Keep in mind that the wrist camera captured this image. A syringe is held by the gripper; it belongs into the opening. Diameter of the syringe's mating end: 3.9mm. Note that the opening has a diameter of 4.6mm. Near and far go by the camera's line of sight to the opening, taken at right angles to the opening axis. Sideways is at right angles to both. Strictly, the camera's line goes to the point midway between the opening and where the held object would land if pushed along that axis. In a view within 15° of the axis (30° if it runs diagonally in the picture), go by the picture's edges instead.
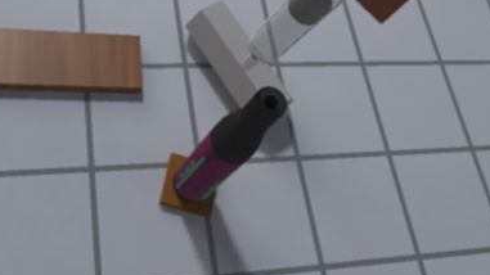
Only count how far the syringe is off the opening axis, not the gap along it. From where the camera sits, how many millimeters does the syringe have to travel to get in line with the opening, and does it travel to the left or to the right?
13.2 mm, to the right

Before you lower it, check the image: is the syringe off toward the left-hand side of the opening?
Yes

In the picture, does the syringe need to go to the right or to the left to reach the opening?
It needs to go to the right.

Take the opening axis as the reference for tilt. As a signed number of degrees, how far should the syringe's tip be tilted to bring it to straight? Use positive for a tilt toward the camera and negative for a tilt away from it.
+2°

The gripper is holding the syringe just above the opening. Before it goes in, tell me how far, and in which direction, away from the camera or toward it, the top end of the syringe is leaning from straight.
2 degrees, toward the camera

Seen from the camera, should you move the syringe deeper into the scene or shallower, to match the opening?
Shallower

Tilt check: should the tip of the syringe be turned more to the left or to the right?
right

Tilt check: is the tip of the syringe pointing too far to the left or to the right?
left

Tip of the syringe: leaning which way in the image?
Left
